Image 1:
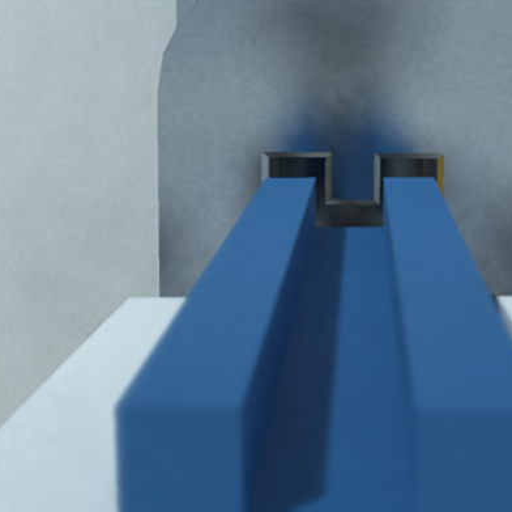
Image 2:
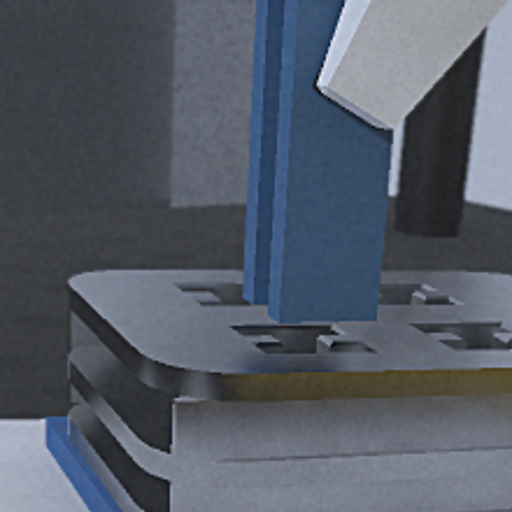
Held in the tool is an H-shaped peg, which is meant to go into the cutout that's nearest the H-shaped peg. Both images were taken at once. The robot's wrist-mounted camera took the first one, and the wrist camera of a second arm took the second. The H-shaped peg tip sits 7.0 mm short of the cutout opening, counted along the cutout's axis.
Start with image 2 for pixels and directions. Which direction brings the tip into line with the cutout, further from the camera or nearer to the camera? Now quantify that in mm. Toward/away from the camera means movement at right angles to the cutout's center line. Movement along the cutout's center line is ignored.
0.0 mm
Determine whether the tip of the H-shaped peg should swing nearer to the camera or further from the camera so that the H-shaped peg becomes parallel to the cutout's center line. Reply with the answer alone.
Nearer
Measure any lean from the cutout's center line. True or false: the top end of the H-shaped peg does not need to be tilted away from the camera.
False
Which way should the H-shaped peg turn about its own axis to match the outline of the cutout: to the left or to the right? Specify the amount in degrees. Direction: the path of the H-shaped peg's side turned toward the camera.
Left, 1°
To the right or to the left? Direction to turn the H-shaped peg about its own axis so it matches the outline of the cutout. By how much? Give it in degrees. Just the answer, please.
Left, 1°
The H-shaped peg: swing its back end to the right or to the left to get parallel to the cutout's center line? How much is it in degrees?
0°
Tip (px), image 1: (349, 260)
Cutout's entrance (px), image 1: (351, 242)
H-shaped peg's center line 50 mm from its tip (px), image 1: (343, 380)
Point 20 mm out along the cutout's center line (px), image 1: (353, 276)
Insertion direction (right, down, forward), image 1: [0.02, -0.12, 0.99]
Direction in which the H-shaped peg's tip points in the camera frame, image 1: [0.04, -0.10, 0.99]
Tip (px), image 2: (308, 308)
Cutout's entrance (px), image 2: (301, 338)
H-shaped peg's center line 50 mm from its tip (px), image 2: (324, 75)
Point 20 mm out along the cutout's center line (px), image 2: (307, 250)
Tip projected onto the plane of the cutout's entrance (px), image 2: (306, 338)
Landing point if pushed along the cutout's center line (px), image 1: (349, 249)
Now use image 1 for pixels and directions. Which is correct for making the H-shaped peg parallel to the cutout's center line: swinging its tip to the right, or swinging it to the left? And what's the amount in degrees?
Left, 1°
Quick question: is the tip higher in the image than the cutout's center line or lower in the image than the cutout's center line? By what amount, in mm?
Lower, 1.0 mm
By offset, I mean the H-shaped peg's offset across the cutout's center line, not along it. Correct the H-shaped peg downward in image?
No
